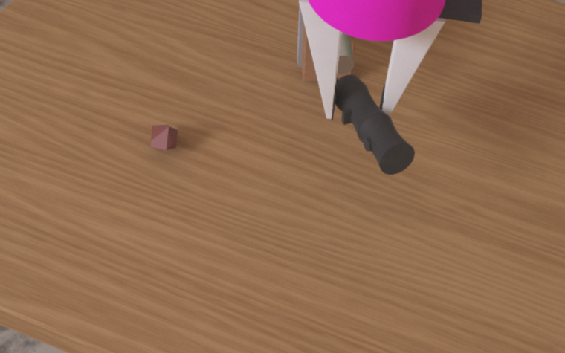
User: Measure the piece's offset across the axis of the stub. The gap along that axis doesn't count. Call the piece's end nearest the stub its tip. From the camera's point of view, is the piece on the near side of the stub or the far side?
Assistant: The near side.
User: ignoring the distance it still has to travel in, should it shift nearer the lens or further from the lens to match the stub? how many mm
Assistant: further from the lens, 5.0 mm
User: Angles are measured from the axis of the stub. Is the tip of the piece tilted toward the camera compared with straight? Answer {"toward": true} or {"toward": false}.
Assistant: {"toward": false}
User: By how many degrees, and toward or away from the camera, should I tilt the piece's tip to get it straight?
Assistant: 6 degrees, toward the camera.
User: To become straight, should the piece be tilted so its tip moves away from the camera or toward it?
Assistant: It should be tilted so its tip moves toward the camera.
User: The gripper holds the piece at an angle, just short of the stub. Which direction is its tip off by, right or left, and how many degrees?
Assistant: Left, 18 degrees
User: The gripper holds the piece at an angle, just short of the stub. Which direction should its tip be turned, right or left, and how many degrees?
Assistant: Right, 18 degrees
